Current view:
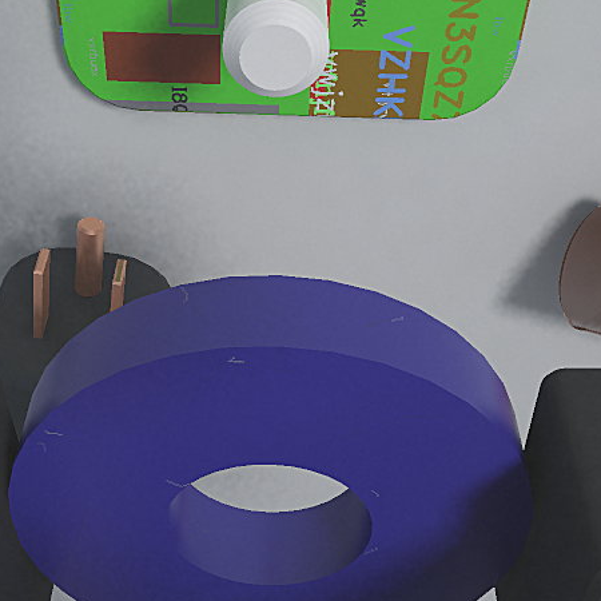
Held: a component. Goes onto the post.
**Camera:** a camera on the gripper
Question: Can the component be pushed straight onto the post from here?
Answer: Yes. It's lined up and straight, so guide it straight on.
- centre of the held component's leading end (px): (270, 454)
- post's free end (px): (275, 58)
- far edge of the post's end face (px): (274, 90)
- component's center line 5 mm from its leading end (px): (268, 516)
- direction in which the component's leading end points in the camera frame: [0.03, -0.67, 0.74]
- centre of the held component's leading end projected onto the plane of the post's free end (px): (279, 58)
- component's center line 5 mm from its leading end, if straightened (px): (268, 516)
